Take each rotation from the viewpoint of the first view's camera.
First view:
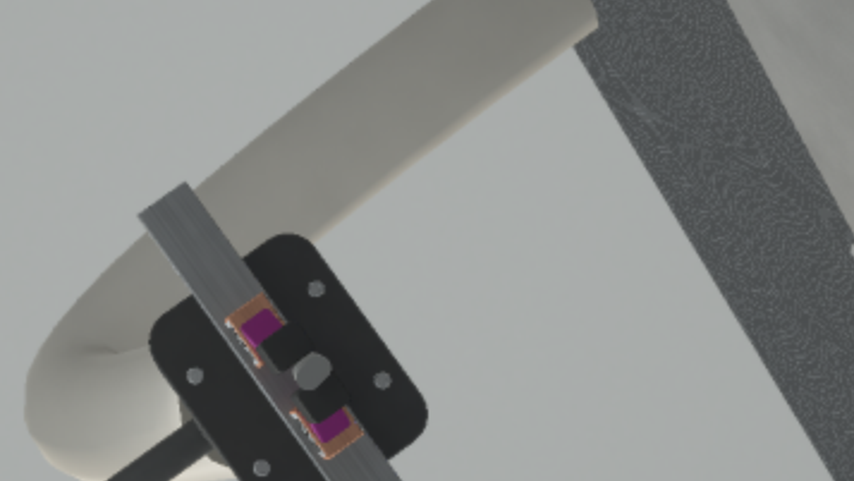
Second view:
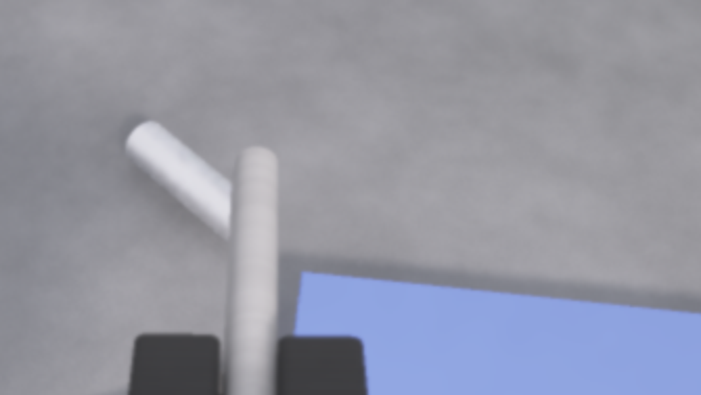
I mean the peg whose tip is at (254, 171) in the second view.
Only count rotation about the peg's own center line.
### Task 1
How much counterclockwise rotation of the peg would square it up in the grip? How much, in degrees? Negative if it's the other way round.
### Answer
-10
